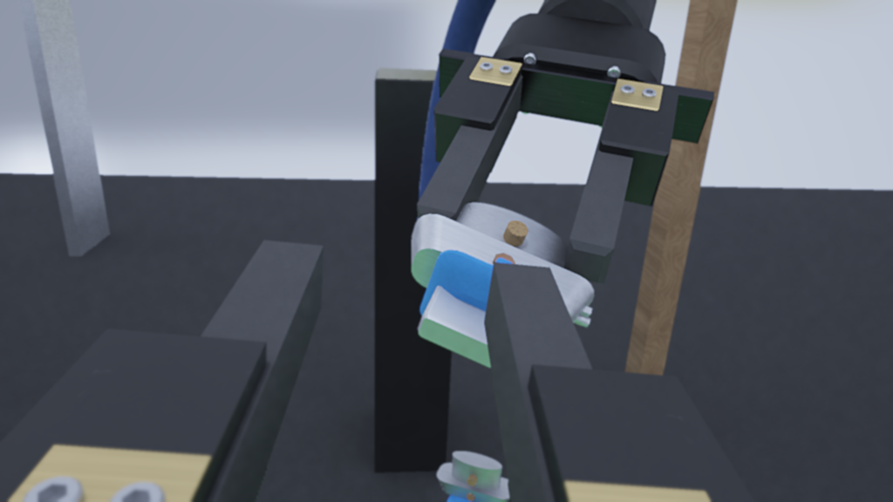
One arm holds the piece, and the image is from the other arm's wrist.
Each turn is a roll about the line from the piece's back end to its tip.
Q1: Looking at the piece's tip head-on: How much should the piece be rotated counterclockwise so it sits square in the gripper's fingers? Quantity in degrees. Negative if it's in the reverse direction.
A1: 14
